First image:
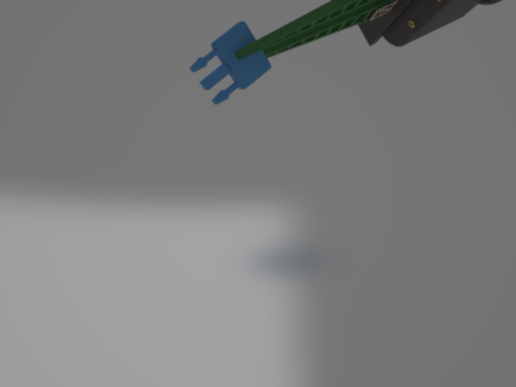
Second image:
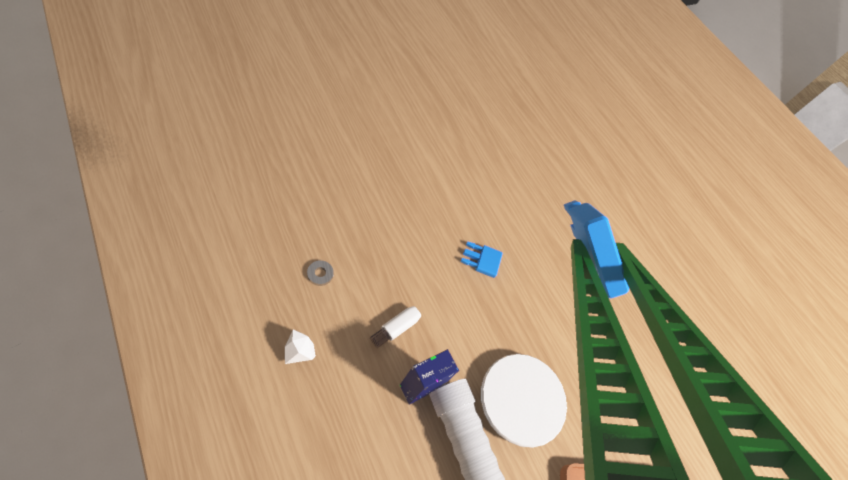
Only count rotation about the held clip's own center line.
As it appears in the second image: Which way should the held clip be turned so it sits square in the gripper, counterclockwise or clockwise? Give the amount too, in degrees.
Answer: clockwise, 26.4 deg
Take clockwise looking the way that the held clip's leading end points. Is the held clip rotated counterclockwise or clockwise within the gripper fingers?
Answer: counterclockwise
